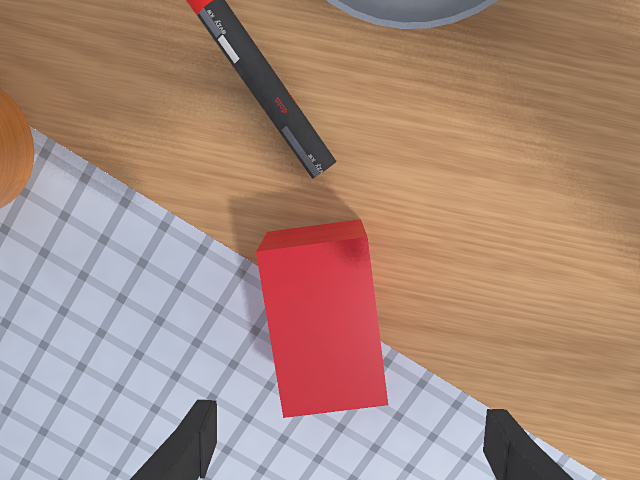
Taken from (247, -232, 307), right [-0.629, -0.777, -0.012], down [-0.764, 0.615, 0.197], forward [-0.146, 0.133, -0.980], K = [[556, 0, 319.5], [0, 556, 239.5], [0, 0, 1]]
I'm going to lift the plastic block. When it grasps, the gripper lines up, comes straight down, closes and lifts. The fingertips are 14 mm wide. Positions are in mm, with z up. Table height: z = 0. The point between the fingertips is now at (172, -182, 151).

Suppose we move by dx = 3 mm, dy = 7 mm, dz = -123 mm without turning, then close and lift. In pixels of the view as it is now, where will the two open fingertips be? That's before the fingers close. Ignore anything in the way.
(248, 303) and (405, 308)

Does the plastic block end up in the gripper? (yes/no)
yes

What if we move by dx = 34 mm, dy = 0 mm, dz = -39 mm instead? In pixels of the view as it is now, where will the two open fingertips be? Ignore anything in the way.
(176, 300) and (400, 307)

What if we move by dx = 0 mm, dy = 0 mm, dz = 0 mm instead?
(216, 420) and (483, 429)

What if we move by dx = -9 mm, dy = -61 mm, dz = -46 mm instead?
(379, 283) and (598, 290)

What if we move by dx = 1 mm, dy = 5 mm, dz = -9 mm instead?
(207, 414) and (461, 422)

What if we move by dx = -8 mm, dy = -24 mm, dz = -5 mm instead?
(295, 386) and (559, 395)

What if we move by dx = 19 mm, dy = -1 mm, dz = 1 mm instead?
(178, 376) and (451, 385)

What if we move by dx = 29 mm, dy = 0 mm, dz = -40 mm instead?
(186, 308) and (407, 315)
